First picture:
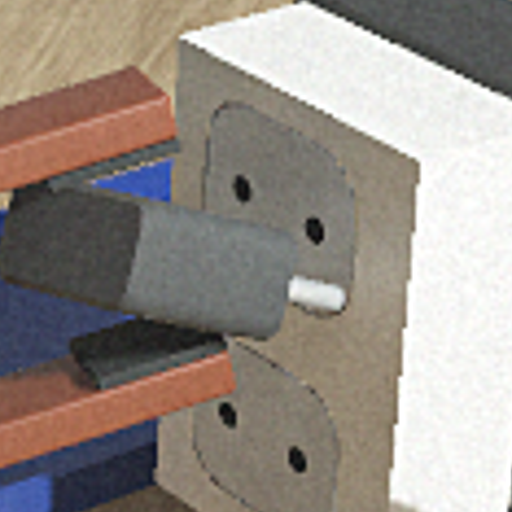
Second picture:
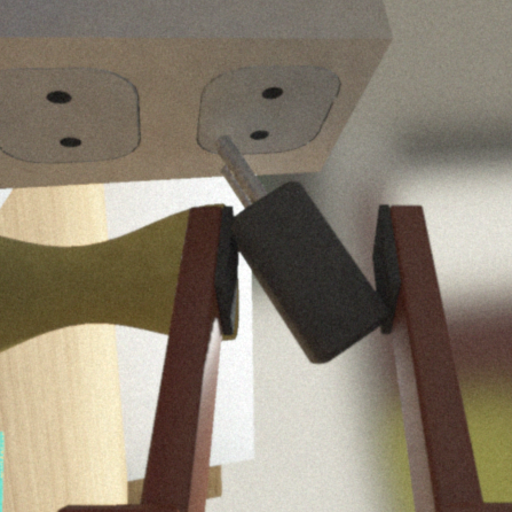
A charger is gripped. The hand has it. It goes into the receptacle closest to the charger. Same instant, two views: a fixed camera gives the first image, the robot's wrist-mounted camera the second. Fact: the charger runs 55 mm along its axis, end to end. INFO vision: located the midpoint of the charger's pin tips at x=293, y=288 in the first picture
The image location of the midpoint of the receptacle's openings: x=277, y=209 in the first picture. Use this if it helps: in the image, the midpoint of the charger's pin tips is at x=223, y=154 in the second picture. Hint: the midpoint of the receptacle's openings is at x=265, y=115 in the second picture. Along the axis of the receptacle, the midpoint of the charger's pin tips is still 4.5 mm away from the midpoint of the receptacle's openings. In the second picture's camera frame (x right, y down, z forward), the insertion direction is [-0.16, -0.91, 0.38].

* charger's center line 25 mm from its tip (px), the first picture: x=194, y=267
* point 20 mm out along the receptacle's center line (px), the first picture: x=186, y=238
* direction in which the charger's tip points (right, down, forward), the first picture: [0.73, 0.16, 0.67]
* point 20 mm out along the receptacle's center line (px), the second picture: x=278, y=191
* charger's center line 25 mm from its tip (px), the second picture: x=278, y=237
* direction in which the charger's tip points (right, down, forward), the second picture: [-0.55, -0.81, 0.21]
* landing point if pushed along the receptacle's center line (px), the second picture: x=221, y=138
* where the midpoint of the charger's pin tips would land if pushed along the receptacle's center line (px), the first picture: x=313, y=282

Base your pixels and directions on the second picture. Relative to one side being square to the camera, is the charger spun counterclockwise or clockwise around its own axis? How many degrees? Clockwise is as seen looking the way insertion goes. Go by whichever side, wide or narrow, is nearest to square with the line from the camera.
7 degrees clockwise

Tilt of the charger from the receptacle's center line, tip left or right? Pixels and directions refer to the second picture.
left

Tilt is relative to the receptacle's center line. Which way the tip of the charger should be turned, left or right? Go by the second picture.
It should be turned to the right.

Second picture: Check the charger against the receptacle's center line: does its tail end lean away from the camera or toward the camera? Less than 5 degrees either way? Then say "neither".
away

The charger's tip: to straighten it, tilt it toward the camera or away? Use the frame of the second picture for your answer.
Away, by 7°.

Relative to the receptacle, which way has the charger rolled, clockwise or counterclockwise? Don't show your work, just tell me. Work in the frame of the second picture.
counterclockwise

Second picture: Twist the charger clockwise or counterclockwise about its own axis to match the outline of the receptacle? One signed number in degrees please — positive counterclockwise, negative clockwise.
-12

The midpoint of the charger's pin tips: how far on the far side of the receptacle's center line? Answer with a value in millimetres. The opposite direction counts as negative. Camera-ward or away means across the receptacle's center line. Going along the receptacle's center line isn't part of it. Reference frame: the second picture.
+8.2

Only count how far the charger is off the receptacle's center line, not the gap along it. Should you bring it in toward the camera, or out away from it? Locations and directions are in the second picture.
In toward the camera

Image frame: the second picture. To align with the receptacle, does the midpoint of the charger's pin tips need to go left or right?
right

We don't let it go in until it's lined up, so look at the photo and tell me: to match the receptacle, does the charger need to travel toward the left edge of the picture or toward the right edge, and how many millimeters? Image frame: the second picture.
Toward the right edge, 11.4 mm
